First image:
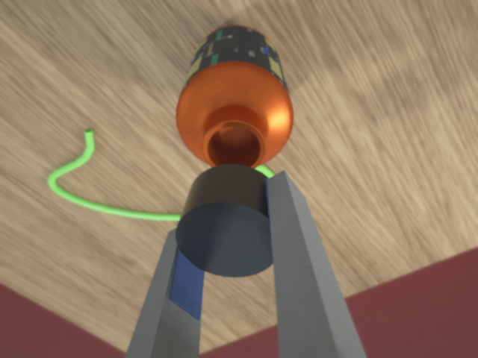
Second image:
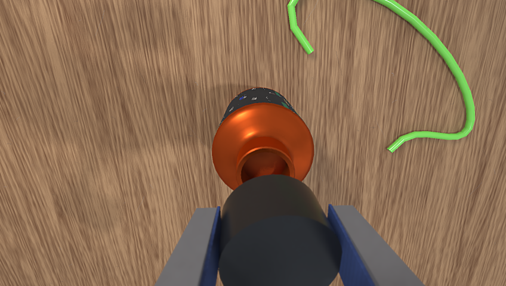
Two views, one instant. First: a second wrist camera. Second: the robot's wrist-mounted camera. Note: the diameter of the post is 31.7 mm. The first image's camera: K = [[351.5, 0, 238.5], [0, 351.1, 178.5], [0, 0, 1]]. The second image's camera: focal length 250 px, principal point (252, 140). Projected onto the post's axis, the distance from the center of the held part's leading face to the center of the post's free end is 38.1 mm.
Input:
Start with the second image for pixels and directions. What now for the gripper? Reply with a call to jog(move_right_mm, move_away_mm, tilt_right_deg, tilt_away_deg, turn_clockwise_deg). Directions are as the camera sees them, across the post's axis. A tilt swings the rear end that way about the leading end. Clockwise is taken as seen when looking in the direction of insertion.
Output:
jog(-0.1, 1.6, -4, -4, 0)
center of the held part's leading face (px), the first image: (234, 202)
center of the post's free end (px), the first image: (233, 149)
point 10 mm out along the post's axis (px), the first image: (233, 161)
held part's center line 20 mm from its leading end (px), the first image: (228, 238)
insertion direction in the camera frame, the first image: [0.00, -0.59, 0.80]
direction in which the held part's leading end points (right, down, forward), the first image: [0.10, -0.59, 0.80]
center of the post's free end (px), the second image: (265, 175)
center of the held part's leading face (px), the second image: (270, 216)
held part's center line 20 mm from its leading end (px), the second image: (280, 259)
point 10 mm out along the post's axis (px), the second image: (266, 184)
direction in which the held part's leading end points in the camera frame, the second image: [-0.08, -0.38, 0.92]
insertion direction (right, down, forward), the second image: [0.00, -0.32, 0.95]
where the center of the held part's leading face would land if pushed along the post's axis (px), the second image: (265, 172)
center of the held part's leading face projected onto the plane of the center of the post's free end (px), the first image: (235, 152)
